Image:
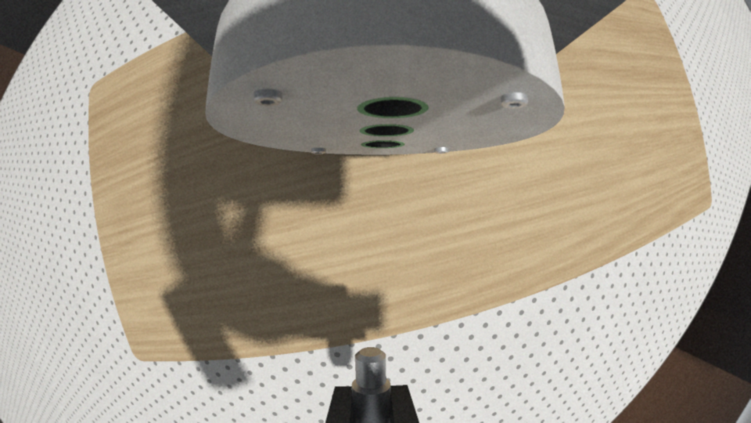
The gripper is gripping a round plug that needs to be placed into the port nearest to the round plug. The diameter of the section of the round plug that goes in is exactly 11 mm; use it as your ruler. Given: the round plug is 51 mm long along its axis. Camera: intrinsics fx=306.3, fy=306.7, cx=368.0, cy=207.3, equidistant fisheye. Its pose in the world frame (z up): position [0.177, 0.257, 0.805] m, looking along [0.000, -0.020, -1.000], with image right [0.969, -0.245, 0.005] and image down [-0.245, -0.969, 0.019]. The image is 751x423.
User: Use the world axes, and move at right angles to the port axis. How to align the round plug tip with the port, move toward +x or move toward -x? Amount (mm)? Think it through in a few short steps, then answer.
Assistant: Move to the right ≈ 4.5 mm, along [0.97, -0.24, 0.03]
Move further from the camera ≈ -2.2 mm, along [0.03, -0.01, -1.00]
x: 4.5 × 0.97 + -2.2 × 0.03 = 4.3 mm
So: 4.3 mm +x

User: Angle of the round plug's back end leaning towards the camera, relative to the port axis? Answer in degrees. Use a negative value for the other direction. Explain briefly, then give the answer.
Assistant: Tip at [370, 351]
30 mm back along its center line: [371, 416]
If it were straight, that would be at [370, 416]
The difference has a component of 0.6 px nearer to the camera
At about 1.56 px/mm, that's 0.6 / 1.56 = 0.4 mm
Its back end leans asin(0.4 / 30) = 1° that way, so its tip points further from the camera
So: +1

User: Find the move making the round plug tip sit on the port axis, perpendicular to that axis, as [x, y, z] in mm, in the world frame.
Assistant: [4.3, -1.0, 2.3]

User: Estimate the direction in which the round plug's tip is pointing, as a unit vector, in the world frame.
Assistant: [0.22, 0.97, -0.01]

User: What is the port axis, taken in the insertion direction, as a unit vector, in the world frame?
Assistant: [0.24, 0.97, 0.00]

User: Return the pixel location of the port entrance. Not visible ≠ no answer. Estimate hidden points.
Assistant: [382, 144]

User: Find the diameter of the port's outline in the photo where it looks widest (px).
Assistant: 36

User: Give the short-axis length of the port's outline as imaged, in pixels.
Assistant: 7

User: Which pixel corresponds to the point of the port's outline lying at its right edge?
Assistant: [400, 144]

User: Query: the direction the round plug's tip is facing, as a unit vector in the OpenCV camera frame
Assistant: [-0.02, -1.00, -0.01]

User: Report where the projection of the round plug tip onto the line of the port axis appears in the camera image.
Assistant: [383, 354]

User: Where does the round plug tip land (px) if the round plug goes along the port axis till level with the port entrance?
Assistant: [368, 145]

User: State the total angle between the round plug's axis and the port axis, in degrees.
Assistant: 1
